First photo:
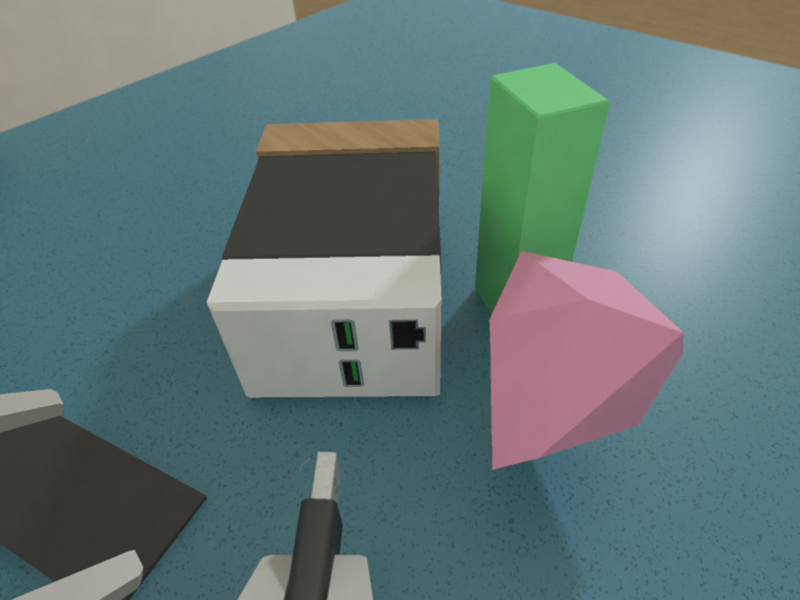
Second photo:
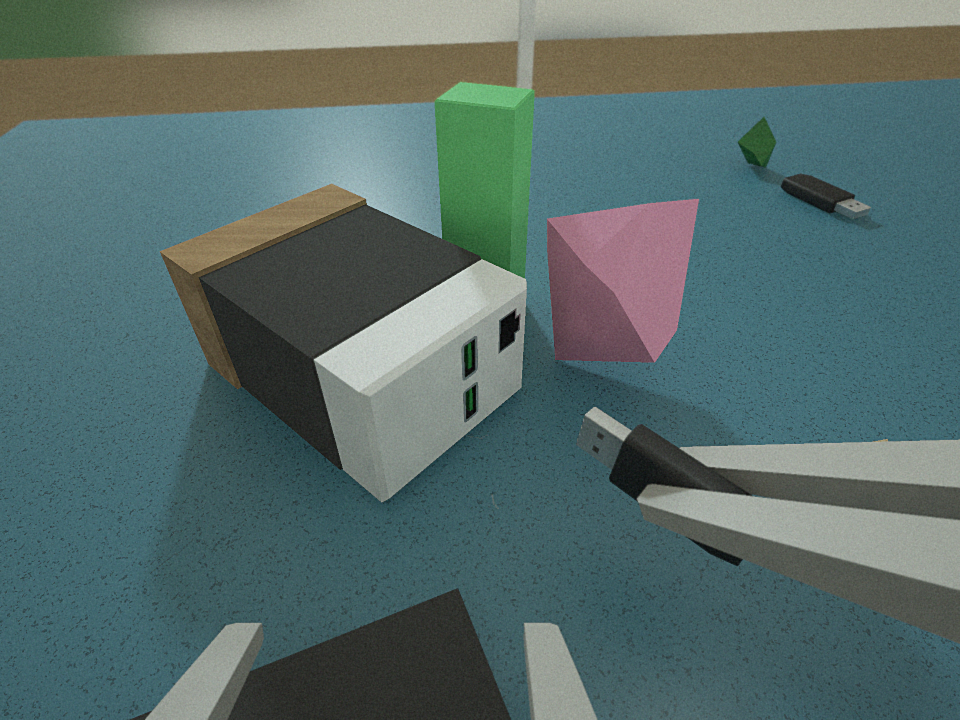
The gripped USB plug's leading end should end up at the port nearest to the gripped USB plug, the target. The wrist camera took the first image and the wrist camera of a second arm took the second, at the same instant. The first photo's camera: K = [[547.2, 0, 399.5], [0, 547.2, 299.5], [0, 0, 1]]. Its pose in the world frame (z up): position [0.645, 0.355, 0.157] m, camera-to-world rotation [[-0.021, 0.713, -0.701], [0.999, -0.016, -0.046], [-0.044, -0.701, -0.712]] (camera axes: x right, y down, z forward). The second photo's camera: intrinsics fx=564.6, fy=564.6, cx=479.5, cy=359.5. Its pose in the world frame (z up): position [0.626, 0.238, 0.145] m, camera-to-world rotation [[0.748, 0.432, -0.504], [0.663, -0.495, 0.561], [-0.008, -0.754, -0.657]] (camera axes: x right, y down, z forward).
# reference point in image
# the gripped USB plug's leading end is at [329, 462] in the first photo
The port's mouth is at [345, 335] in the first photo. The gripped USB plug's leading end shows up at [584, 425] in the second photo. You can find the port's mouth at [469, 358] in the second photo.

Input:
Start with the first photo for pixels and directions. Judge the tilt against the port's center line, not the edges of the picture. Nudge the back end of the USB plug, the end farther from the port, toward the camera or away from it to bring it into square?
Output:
Toward the camera

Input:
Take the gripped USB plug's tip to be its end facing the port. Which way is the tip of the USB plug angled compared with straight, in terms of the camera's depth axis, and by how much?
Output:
Toward the camera, 4.9°

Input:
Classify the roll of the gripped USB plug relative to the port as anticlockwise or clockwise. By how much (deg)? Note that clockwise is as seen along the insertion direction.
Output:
clockwise, 2.5°

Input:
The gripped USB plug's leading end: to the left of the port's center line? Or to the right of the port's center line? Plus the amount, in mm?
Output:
0 mm

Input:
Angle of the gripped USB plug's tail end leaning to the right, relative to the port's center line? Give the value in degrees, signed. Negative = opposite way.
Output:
-0.6
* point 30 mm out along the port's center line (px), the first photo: [334, 423]
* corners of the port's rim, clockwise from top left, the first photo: [334, 321], [351, 321], [355, 349], [339, 349]
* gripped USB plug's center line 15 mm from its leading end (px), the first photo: [321, 525]
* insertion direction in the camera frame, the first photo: [0.02, -0.71, 0.70]
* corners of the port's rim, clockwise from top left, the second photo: [463, 346], [475, 338], [475, 369], [464, 378]
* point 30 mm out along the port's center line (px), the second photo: [551, 406]
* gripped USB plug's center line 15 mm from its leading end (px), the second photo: [633, 459]
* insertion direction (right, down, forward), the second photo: [-0.75, -0.43, 0.50]
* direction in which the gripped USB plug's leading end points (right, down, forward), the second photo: [-0.73, -0.51, 0.46]
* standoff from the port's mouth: 41 mm
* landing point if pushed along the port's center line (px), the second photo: [469, 358]
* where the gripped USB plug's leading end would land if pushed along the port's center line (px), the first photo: [344, 335]

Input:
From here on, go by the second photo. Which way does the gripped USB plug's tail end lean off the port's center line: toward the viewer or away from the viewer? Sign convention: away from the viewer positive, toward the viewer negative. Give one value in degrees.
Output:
+2.6

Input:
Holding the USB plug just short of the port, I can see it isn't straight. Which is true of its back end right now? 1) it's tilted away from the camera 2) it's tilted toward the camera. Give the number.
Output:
1
